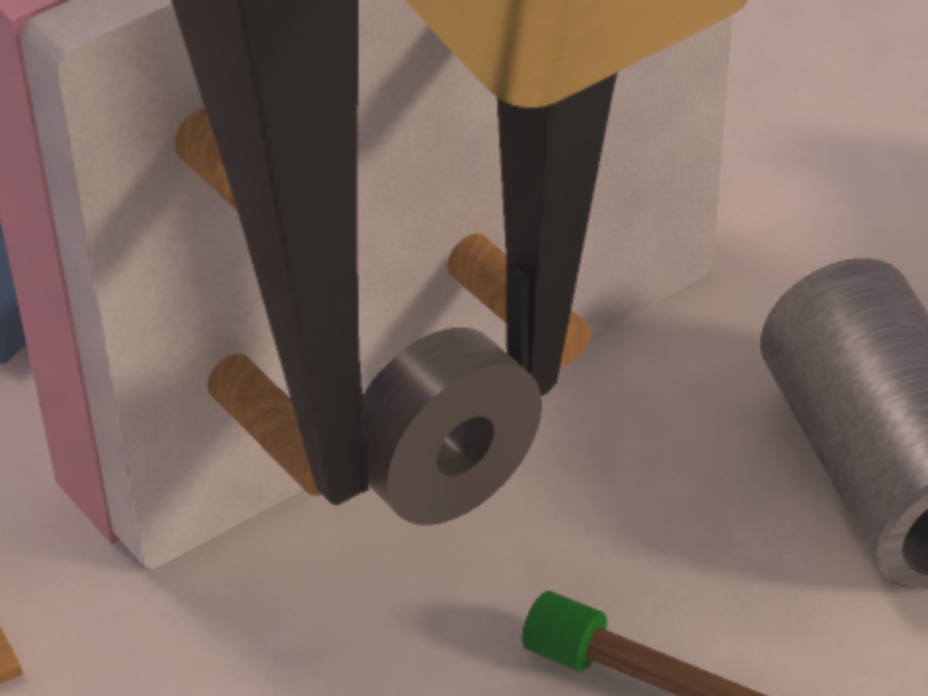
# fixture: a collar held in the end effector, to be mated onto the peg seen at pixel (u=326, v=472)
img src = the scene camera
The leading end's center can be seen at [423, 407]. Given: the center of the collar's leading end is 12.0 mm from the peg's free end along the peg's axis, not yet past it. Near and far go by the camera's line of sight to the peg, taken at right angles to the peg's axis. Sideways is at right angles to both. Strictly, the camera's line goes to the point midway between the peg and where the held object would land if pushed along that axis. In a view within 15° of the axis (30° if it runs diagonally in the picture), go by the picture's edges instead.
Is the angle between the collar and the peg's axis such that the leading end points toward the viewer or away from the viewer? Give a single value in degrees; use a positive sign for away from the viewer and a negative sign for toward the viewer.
0
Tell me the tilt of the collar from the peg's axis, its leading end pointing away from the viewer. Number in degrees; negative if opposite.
0
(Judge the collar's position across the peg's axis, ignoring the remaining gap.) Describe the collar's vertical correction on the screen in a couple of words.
Move it down
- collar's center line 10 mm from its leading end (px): [458, 440]
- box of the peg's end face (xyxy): [303, 449, 349, 495]
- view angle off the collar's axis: 53 deg
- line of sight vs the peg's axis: 53 deg
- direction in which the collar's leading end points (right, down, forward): [-0.57, -0.61, 0.55]
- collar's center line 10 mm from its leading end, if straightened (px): [459, 440]
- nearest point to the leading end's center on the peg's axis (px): [365, 511]
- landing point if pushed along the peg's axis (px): [383, 369]
